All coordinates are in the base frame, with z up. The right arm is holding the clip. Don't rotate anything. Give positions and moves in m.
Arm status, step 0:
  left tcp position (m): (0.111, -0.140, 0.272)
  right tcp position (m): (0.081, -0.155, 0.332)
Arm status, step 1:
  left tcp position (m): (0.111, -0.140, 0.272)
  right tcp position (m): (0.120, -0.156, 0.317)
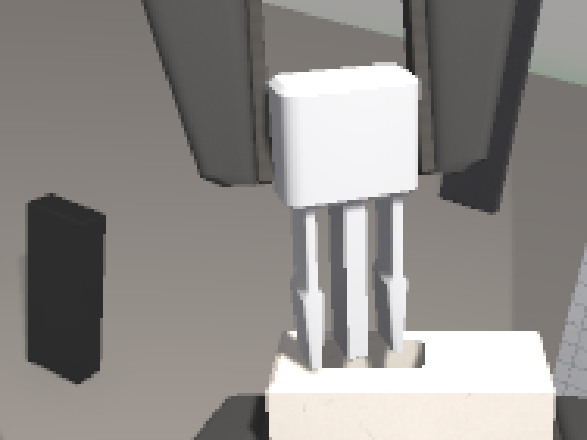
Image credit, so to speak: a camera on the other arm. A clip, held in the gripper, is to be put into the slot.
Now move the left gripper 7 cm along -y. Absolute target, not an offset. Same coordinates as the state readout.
(0.111, -0.210, 0.272)
